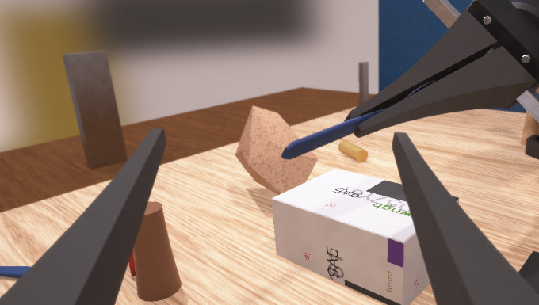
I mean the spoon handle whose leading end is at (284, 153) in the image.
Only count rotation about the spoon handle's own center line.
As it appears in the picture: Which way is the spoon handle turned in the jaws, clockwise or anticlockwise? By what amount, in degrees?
7° anticlockwise
